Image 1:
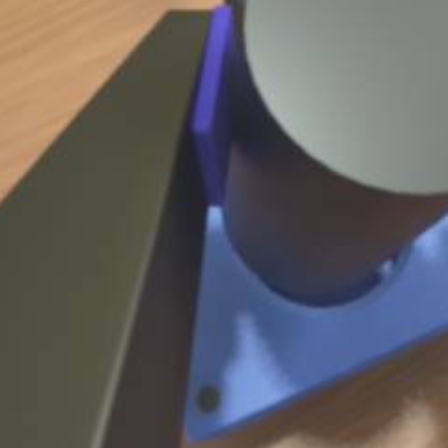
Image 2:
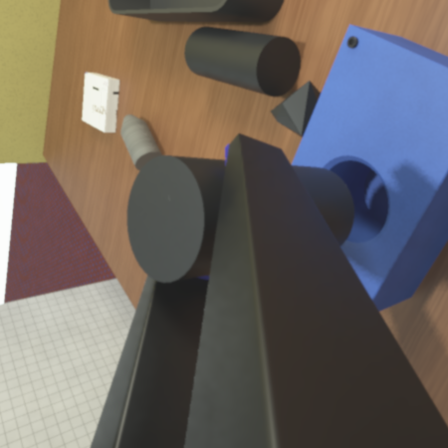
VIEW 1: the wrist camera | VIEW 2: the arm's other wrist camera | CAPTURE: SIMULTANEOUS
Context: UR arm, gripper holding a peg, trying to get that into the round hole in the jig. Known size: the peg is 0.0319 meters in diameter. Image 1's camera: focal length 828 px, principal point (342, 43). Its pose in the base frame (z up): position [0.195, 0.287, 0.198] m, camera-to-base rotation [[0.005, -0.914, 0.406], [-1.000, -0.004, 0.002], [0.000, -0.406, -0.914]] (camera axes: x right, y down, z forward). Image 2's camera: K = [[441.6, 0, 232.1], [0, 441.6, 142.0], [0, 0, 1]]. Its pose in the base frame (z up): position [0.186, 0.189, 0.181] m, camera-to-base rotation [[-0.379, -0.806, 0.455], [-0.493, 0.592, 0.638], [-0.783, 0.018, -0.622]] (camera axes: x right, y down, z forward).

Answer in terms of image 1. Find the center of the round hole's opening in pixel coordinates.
(322, 219)
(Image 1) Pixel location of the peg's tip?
(312, 199)
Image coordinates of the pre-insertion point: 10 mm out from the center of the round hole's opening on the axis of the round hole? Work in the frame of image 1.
(320, 207)
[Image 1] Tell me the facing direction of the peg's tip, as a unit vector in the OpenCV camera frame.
[-0.17, 0.40, 0.90]
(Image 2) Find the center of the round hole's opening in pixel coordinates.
(348, 201)
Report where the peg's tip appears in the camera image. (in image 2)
(315, 210)
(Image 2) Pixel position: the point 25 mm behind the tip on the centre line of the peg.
(272, 212)
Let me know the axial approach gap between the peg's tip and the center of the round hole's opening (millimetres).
19.3
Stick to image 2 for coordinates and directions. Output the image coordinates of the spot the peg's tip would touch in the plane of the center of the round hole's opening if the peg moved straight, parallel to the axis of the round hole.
(347, 204)
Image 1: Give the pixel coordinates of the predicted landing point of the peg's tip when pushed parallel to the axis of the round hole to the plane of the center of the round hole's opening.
(316, 222)
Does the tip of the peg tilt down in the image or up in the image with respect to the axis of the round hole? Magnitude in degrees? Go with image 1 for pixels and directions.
0°
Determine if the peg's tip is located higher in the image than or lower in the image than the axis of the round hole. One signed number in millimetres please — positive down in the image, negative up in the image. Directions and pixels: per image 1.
0.7
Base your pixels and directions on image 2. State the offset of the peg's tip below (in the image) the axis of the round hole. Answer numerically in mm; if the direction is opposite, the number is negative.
1.1
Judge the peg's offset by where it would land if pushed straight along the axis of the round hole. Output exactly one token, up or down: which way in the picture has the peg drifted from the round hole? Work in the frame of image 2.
down
